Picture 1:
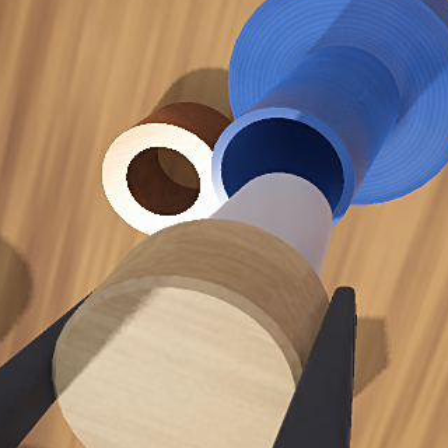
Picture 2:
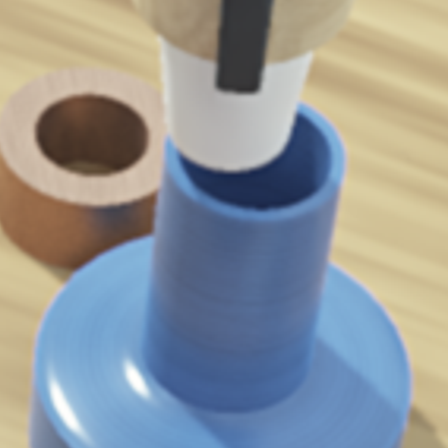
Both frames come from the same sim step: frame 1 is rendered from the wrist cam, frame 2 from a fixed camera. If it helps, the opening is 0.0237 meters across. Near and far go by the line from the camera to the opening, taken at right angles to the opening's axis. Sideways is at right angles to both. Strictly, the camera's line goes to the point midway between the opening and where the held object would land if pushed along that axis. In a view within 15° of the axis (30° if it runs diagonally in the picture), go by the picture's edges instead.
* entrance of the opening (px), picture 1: (282, 176)
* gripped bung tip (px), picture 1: (282, 219)
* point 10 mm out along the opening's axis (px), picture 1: (263, 200)
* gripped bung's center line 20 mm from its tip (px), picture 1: (243, 283)
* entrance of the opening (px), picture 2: (255, 153)
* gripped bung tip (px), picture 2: (227, 124)
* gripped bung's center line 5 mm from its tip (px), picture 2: (230, 100)
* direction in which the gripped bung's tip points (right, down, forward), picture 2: [-0.03, 0.57, 0.82]
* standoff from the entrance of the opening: 7.8 mm
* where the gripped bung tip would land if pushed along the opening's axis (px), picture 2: (222, 161)
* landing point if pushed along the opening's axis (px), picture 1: (296, 199)
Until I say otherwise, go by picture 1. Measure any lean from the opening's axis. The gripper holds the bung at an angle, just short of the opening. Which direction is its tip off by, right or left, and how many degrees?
Left, 2 degrees
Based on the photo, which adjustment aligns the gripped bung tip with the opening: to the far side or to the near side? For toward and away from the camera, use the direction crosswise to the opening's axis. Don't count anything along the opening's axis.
near side
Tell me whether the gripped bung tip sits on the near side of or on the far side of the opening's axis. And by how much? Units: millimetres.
2.4 mm to the far side
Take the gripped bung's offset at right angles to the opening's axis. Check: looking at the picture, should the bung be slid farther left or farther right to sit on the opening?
Farther left
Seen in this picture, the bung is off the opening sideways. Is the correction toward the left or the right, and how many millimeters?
Toward the left, 4.8 mm
